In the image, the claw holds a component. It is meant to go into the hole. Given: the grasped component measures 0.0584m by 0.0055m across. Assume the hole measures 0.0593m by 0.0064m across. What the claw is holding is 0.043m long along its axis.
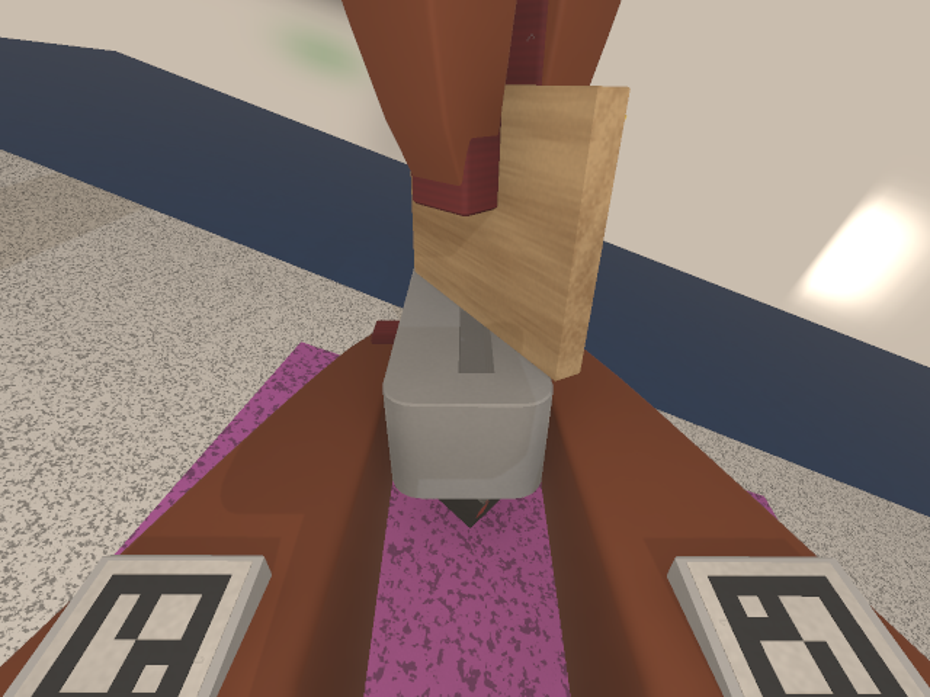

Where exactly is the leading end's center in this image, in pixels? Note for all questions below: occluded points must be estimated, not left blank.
[479, 312]
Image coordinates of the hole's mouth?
[473, 301]
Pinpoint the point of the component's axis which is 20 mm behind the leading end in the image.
[483, 220]
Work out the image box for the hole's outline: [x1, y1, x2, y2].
[458, 258, 494, 372]
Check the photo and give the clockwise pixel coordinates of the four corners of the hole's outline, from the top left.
[461, 258], [483, 258], [494, 372], [458, 372]
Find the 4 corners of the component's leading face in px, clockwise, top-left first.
[414, 272], [433, 268], [579, 373], [554, 382]
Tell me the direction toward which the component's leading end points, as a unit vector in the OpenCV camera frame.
[-0.02, 0.86, 0.50]
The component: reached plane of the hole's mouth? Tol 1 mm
yes
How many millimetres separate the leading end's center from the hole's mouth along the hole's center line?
1 mm
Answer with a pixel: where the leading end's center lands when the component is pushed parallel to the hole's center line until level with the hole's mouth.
[479, 315]
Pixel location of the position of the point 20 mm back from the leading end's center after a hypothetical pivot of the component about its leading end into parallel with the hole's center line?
[482, 221]
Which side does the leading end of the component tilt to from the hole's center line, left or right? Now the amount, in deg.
left, 0.8 deg
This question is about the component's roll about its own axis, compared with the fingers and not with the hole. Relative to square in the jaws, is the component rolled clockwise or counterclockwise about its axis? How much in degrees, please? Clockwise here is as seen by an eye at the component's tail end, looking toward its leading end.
clockwise, 15.3 deg
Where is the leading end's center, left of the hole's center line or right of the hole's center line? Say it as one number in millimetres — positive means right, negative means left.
1
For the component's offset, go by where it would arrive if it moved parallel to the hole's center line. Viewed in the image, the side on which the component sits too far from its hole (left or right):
Right
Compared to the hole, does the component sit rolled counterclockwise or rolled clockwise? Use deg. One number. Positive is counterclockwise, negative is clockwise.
29.3
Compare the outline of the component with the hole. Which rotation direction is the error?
Counterclockwise
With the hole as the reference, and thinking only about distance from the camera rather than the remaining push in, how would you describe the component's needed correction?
Further from the camera
